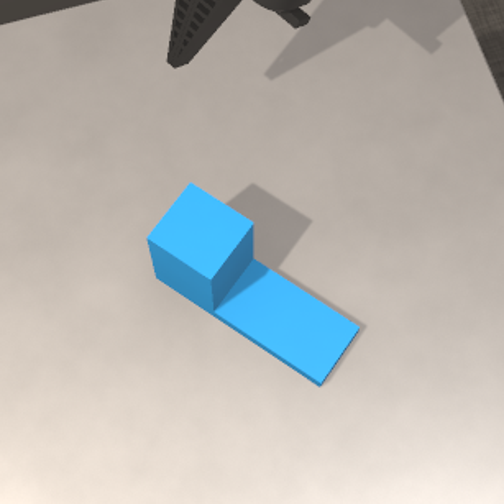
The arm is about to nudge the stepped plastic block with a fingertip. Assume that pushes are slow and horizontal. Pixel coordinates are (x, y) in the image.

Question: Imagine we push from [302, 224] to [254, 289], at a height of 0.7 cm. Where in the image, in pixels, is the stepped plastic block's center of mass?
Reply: [220, 266]

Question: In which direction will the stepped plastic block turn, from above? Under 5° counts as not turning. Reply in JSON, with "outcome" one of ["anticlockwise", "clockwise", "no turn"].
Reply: {"outcome": "clockwise"}
